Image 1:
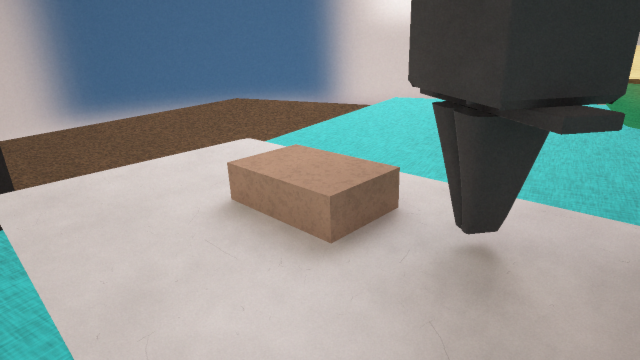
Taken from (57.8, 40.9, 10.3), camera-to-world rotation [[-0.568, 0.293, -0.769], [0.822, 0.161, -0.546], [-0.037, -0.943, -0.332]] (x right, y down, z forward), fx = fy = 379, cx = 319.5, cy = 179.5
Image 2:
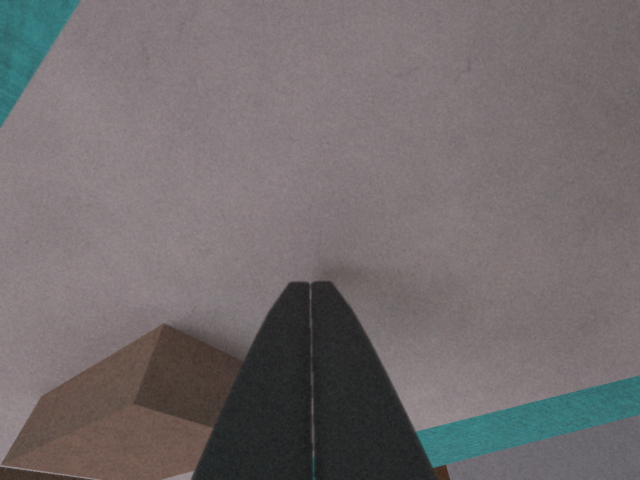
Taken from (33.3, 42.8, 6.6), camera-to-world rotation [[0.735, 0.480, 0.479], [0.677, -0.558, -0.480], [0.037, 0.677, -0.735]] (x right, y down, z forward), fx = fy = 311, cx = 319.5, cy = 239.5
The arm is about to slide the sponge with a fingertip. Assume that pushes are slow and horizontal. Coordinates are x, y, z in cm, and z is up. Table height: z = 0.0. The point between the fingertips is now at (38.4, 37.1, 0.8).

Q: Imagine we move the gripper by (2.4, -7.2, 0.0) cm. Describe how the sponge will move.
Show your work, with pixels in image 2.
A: The push goes from (310, 297) to (244, 393).
In image 2, it goes mostly down.
The center of mass is at (150, 419). Projected to the push's height, it's at (154, 406).
The push's line passes right of the center of mass.
Pushing down, right of the center of mass, turns it clockwise.
Answer: It slides, and turns clockwise by about 15° (seen from above).
